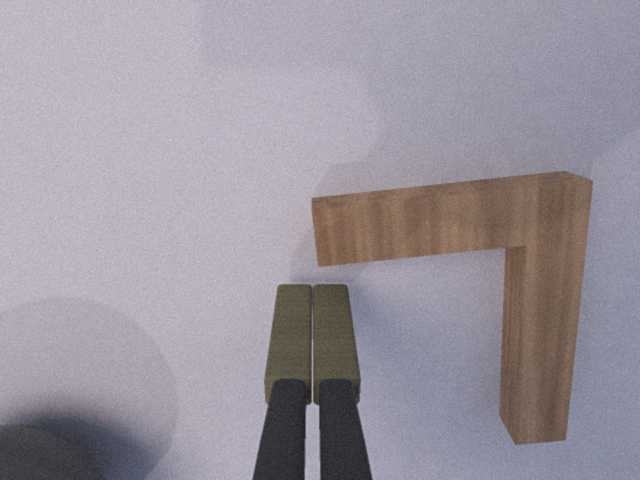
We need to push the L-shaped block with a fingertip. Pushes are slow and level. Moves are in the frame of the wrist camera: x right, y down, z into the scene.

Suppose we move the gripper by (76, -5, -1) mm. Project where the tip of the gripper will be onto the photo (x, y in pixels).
(578, 278)

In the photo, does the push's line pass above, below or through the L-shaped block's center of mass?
Through it

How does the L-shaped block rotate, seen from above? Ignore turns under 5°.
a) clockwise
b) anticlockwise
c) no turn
c
